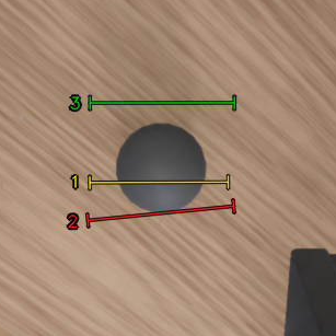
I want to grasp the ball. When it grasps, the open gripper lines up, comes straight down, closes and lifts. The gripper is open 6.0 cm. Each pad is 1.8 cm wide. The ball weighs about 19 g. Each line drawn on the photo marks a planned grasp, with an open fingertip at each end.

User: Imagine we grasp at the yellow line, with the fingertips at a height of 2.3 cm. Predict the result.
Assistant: It's held firmly, and lifts cleanly.
